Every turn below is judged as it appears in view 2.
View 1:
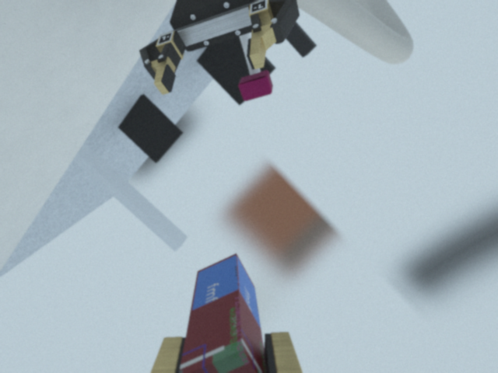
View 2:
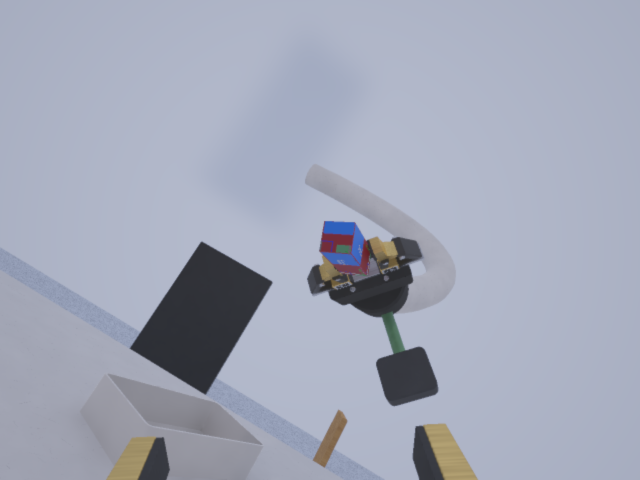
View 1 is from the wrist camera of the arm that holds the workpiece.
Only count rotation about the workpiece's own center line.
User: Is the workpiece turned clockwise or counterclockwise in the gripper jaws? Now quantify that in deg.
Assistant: 25° clockwise
